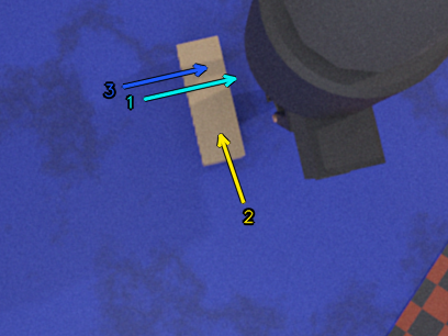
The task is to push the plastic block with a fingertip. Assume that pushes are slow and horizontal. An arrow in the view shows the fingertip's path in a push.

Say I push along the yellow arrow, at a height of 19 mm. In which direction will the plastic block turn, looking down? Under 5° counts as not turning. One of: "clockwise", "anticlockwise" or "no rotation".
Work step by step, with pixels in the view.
The push goes from (243, 201) to (220, 135).
In the view, it goes mostly up.
The center of mass is at (210, 103).
The push's line passes through the center of mass.
Pushing up, through the center of mass, slides it with almost no turn.
Answer: no rotation
